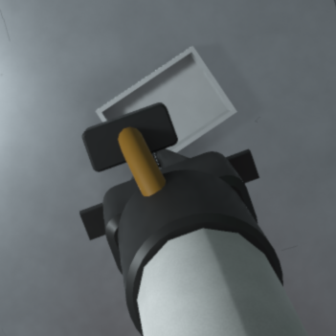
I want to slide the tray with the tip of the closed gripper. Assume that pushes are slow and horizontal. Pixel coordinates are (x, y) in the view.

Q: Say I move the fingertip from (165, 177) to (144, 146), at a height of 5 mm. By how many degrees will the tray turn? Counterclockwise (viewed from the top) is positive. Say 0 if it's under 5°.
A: -15
